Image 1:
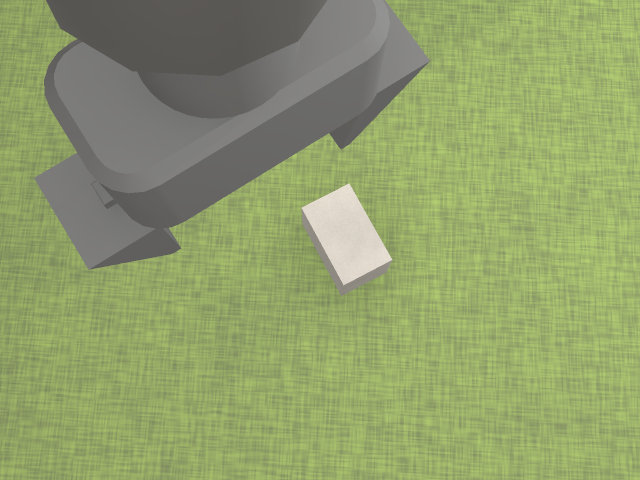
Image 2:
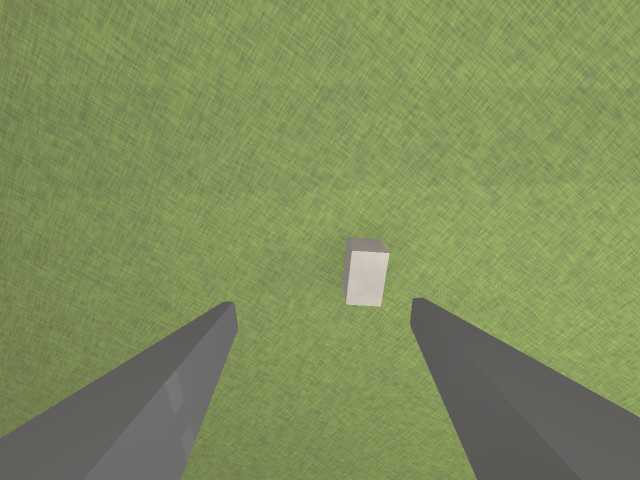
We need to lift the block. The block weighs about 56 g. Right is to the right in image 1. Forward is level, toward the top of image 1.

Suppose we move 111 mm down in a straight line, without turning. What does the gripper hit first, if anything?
The block
